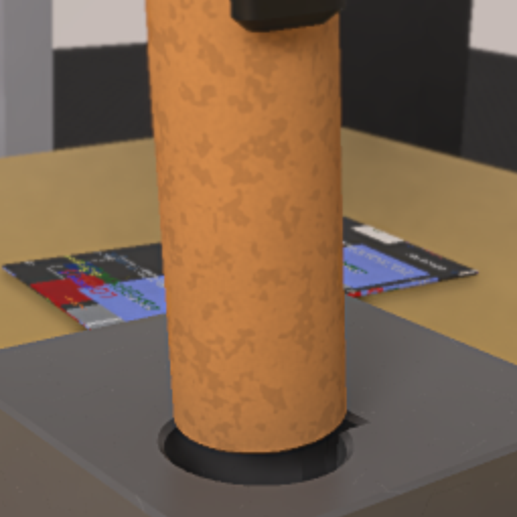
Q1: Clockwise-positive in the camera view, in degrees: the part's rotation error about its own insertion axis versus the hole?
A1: -13°
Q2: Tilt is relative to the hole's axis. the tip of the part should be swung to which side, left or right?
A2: left
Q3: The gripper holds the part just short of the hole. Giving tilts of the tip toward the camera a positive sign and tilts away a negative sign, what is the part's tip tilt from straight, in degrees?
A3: -4°
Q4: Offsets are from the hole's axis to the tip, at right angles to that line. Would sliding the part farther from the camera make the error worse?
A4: Yes
